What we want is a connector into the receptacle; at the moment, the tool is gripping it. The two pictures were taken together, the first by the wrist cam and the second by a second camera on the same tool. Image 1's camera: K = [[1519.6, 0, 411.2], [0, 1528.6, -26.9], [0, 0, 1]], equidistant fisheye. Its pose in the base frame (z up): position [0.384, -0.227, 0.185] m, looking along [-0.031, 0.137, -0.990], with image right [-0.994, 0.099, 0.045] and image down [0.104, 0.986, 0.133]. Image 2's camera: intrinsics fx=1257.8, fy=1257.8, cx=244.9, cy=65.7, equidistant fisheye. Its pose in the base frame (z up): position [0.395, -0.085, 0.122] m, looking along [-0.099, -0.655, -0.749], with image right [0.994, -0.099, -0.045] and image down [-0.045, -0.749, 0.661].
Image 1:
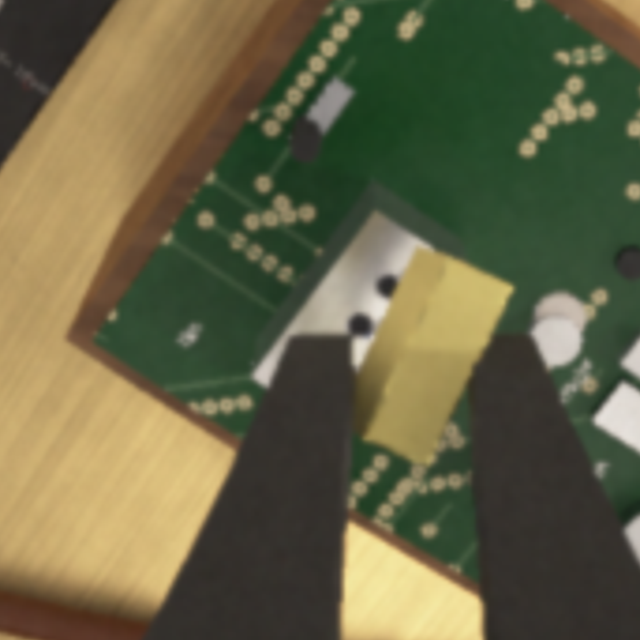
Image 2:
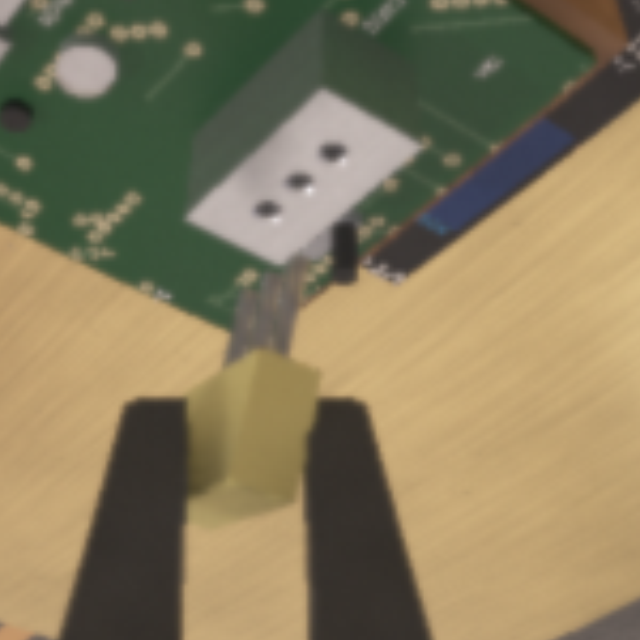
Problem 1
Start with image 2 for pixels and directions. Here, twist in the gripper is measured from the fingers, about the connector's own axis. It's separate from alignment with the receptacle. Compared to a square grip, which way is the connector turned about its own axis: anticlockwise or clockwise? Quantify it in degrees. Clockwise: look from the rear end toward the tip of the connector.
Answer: 26° clockwise
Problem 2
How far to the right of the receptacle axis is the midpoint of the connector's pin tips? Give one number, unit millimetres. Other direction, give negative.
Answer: -2.2
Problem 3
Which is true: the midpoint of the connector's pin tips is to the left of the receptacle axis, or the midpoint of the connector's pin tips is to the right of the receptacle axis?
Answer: left
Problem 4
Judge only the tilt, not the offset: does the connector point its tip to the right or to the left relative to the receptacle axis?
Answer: right
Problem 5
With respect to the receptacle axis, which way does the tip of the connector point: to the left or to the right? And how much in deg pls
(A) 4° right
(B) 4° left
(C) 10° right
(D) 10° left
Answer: C
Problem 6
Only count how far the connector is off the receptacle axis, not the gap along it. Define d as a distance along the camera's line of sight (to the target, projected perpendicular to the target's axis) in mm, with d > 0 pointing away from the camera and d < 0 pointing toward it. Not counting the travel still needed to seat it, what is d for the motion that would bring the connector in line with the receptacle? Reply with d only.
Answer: -3.4
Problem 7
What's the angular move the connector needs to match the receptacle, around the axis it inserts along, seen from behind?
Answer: 8 degrees clockwise
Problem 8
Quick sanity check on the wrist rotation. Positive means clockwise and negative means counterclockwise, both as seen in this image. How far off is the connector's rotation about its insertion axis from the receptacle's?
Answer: -8°
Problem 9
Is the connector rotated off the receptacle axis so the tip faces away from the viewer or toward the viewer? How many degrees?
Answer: 13° toward
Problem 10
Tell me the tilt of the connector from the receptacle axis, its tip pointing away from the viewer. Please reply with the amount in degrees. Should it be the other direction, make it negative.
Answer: -13
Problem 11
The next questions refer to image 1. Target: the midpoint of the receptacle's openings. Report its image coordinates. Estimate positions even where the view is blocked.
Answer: [360, 326]
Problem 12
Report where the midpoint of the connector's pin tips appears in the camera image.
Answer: [384, 326]
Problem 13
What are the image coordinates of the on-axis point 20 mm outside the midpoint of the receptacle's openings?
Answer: [363, 407]
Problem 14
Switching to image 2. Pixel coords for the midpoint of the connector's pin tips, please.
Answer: [273, 277]
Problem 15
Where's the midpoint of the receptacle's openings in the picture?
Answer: [300, 183]
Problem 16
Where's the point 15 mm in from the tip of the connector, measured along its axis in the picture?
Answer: [238, 427]
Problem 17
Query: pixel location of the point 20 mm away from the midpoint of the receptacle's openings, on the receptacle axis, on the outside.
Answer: [296, 355]
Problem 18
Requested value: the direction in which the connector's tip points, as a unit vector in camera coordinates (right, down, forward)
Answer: [0.21, -0.80, 0.57]
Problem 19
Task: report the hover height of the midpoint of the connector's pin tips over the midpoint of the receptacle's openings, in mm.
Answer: 8.7
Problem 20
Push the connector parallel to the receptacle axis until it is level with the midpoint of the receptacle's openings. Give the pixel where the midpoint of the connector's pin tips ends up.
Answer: [276, 207]
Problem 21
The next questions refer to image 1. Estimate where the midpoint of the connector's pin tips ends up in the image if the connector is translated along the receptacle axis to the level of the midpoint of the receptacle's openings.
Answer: [382, 295]
